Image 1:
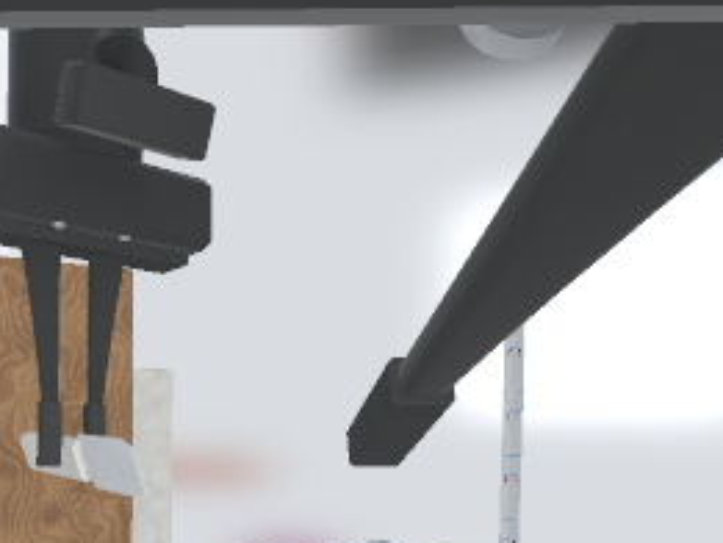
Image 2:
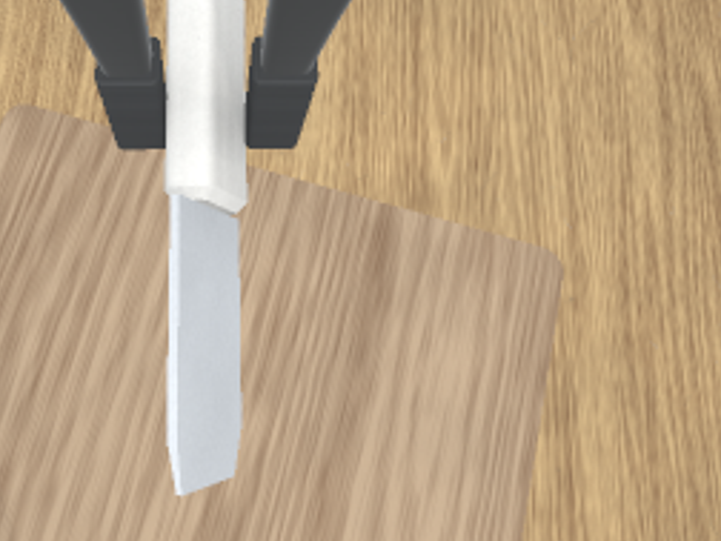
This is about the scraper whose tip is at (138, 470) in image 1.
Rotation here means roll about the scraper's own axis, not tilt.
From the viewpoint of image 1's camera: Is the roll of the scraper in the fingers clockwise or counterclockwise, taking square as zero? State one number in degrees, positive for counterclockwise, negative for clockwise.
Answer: 23
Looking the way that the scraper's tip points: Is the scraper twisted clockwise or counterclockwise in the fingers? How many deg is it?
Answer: clockwise, 23 degrees
